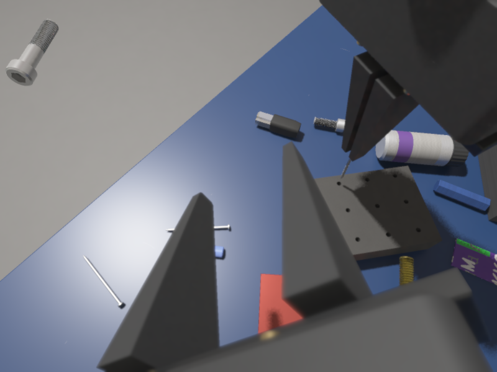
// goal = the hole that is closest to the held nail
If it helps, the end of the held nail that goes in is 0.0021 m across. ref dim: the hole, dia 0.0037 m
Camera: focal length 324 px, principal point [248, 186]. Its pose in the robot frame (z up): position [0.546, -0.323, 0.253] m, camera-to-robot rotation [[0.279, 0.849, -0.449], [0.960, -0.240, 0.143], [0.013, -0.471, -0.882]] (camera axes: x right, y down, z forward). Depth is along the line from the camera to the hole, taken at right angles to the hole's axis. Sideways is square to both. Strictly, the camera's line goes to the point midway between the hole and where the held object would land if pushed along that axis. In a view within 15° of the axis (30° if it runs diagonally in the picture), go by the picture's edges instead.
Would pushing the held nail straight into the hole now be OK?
Yes. It's lined up and straight, so push it straight in.

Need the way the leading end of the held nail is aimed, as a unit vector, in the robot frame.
[0.03, 0.01, -1.00]

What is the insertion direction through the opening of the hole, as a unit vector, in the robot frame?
[0.00, 0.00, -1.00]

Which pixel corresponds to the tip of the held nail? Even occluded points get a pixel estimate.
[341, 178]

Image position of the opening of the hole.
[339, 183]

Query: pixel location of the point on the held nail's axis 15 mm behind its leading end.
[345, 168]

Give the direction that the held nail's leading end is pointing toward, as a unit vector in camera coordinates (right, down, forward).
[0.00, 0.50, 0.87]

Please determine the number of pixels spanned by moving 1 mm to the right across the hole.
1.3

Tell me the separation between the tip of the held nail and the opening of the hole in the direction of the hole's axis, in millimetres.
7

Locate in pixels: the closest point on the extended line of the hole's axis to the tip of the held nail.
[341, 179]

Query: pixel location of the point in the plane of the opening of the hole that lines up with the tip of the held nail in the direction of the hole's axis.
[338, 183]
